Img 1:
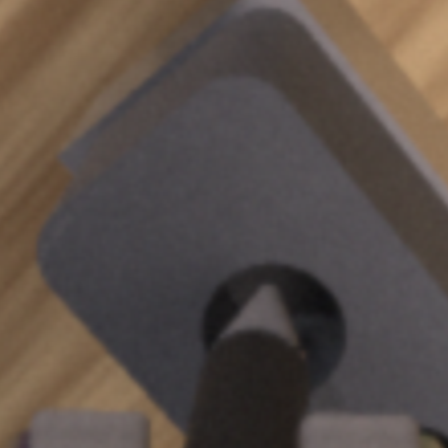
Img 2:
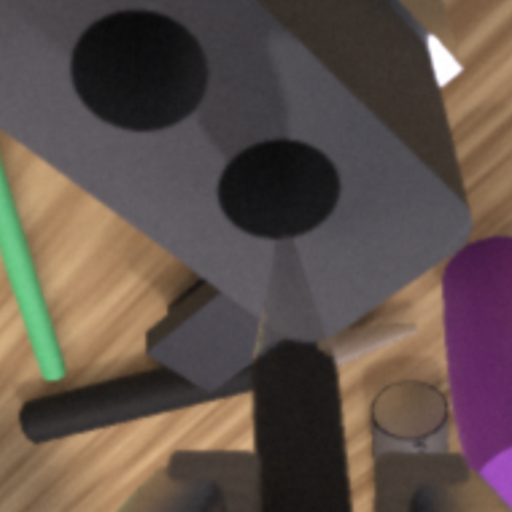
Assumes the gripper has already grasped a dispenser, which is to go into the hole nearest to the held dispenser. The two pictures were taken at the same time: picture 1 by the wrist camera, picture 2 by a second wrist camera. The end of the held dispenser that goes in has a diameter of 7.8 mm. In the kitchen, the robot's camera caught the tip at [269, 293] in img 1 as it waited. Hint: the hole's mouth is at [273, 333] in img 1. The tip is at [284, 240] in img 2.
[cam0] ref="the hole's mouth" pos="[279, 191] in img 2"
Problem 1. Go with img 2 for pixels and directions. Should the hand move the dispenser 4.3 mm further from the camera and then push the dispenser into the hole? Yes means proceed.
No. That move goes the wrong way. Shift the dispenser 4.3 mm nearer to the camera. Then guide it straight in.
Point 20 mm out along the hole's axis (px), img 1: [253, 428]
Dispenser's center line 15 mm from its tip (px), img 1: [258, 363]
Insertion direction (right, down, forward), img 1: [0.07, -0.46, 0.88]
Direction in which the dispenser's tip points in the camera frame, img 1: [0.05, -0.48, 0.88]
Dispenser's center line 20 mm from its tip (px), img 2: [295, 386]
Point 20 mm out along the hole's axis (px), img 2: [294, 337]
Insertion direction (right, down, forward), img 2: [-0.07, -0.81, 0.58]
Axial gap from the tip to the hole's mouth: 2.2 mm
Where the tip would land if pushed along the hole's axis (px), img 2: [283, 225]
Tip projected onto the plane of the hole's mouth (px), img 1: [271, 284]
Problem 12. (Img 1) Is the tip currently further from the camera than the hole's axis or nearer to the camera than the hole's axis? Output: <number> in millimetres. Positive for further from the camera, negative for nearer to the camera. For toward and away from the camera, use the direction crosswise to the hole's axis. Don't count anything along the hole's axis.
-4.1
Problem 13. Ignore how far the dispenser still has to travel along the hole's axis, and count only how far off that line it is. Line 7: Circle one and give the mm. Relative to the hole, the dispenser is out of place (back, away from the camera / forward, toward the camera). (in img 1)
Forward, toward the camera, 4.1 mm
